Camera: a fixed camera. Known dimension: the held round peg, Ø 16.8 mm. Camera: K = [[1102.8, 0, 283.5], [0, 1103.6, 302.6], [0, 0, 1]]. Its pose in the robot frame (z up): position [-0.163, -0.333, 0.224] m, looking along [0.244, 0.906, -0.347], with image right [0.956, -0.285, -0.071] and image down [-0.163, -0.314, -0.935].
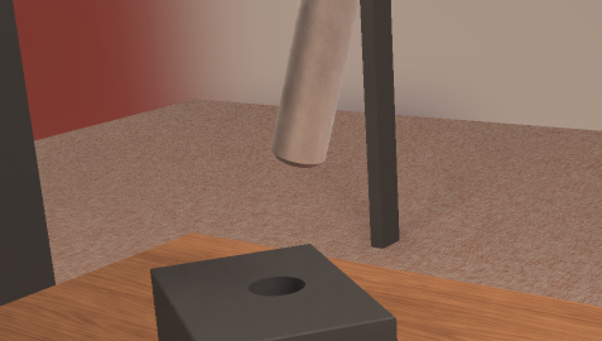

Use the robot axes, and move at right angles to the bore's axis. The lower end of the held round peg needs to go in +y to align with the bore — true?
yes

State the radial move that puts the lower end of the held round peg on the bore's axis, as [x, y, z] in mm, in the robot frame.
[-5.2, 16.1, 0.0]

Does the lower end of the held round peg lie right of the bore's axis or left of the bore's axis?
right

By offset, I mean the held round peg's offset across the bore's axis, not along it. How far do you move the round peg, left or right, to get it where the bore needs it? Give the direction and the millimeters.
9.3 mm left

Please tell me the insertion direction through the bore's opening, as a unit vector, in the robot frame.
[0.00, 0.00, -1.00]

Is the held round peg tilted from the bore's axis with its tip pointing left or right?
left

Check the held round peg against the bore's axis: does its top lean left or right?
right

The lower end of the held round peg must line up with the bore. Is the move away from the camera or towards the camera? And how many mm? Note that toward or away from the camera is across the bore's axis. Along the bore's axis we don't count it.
away, 14.1 mm

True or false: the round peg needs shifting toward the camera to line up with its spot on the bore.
False

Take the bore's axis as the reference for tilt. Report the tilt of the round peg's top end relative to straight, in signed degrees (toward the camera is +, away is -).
+7.2°

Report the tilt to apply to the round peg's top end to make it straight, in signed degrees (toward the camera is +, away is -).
-7.2°

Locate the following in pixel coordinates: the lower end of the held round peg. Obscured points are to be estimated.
(297, 159)

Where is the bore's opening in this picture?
(276, 286)

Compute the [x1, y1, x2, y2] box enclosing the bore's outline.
[248, 276, 305, 296]

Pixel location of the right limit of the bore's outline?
(305, 283)

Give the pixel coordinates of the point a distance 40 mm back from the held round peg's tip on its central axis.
(323, 29)

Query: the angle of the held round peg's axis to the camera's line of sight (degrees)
70.7°

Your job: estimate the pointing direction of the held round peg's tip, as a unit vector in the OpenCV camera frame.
[-0.18, 0.87, 0.45]

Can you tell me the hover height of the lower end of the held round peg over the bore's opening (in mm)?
45.0 mm

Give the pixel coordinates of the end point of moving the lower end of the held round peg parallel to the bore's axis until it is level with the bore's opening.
(306, 298)

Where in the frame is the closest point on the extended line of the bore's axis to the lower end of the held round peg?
(266, 151)

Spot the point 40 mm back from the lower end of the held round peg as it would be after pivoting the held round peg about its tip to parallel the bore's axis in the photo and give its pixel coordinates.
(287, 24)
